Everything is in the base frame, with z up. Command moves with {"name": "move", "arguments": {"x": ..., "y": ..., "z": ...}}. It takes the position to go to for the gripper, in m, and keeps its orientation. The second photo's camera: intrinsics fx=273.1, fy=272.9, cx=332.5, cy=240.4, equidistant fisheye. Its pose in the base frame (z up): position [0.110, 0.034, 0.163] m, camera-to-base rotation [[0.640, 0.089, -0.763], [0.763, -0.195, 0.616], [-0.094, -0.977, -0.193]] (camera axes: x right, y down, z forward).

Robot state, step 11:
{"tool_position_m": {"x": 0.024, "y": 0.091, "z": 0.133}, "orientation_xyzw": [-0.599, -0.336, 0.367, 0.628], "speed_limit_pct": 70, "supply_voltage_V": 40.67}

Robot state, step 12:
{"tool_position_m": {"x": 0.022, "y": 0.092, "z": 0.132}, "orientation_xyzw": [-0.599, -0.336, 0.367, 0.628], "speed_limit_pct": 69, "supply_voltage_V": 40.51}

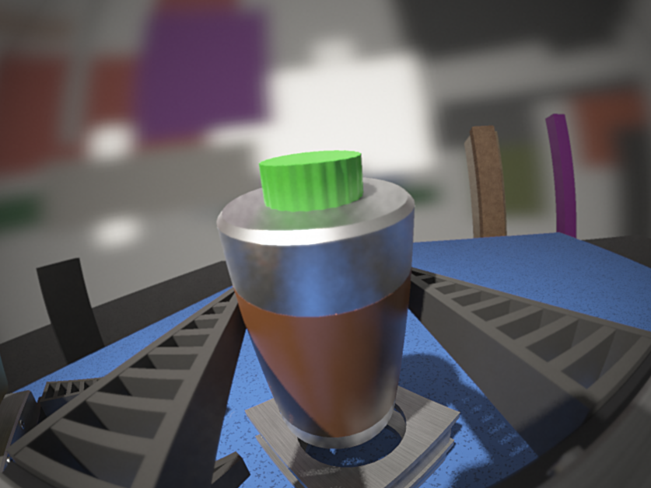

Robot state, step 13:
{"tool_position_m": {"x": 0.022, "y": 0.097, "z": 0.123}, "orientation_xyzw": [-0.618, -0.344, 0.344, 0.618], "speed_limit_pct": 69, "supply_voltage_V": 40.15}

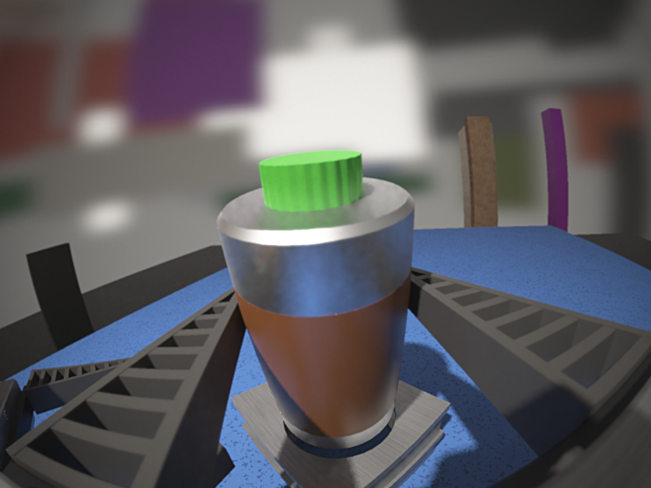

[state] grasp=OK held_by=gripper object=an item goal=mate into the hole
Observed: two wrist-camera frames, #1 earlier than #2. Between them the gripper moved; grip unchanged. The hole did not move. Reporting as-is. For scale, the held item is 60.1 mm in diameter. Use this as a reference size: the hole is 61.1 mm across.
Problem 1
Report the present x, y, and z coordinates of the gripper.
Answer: {"x": 0.022, "y": 0.097, "z": 0.123}
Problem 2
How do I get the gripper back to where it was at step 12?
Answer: {"name": "move", "arguments": {"x": 0.022, "y": 0.092, "z": 0.132}}
